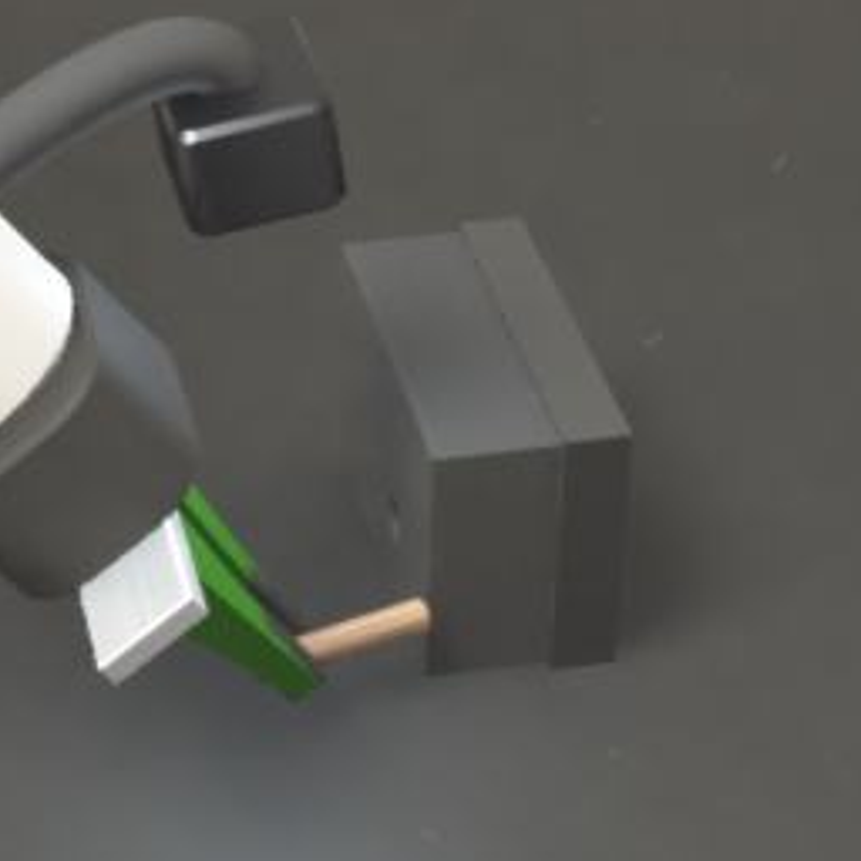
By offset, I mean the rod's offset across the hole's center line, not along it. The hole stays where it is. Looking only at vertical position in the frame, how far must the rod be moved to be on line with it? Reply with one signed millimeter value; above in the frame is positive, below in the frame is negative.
+21.6 mm
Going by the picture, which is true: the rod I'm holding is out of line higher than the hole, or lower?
lower
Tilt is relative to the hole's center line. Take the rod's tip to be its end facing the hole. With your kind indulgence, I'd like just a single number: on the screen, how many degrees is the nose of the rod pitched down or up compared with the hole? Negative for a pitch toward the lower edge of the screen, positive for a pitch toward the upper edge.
+10°
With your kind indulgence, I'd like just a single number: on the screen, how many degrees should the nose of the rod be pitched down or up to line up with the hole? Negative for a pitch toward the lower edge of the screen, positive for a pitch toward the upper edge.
-10°
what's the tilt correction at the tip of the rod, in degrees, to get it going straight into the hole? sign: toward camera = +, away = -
+11°
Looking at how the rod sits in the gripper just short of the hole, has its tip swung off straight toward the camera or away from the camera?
Its tip has swung 11° away from the camera.
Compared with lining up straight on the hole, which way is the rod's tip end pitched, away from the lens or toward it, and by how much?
Away from the lens, 11°
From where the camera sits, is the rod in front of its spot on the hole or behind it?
in front
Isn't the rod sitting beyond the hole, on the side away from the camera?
No
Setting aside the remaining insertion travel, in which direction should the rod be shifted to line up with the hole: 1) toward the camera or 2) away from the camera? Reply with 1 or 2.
2
